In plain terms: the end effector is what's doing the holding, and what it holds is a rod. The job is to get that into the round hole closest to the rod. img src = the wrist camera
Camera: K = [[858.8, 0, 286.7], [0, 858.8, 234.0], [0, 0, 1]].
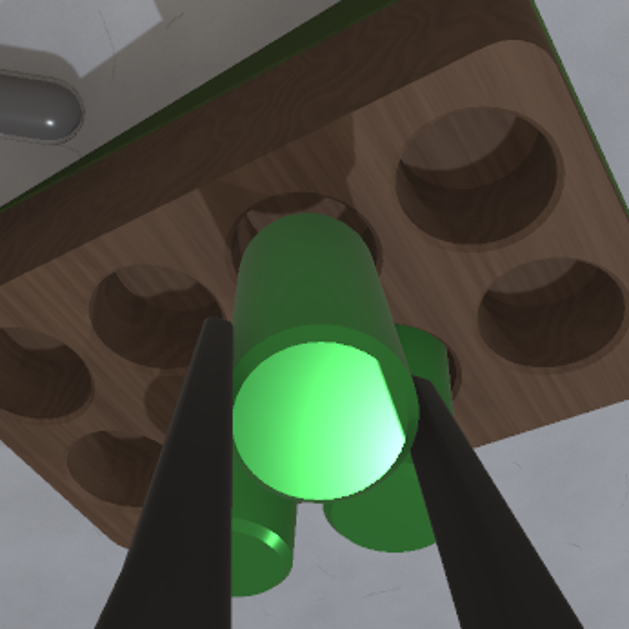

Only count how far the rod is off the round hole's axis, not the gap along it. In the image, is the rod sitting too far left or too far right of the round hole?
Right
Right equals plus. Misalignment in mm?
1.2 mm
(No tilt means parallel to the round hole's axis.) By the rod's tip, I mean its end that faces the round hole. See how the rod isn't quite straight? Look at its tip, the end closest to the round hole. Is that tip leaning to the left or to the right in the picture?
Left
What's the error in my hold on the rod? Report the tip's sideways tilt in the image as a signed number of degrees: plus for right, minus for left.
-3°
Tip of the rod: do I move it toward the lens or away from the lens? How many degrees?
Toward the lens, 19°
